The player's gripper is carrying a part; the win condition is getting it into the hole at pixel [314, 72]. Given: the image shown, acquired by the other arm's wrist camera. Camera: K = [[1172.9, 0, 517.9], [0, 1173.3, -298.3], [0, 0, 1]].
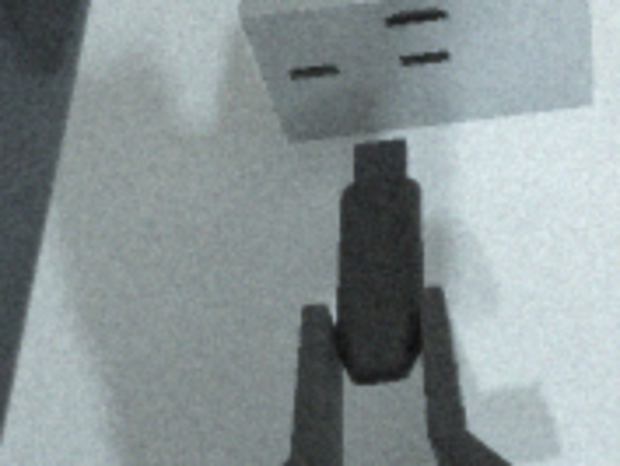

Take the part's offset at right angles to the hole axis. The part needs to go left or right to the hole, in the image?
Left
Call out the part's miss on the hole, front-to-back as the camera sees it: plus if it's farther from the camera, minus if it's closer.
-3.1 mm
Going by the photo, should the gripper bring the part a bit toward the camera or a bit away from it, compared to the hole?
A bit away from the camera, 3.1 mm.
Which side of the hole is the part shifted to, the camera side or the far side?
The camera side, 3.1 mm.
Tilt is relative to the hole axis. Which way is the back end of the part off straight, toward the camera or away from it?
Toward the camera, by 10°.
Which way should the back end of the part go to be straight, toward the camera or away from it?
Away from the camera, by 10°.
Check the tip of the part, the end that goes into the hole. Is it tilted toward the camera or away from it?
Away from it
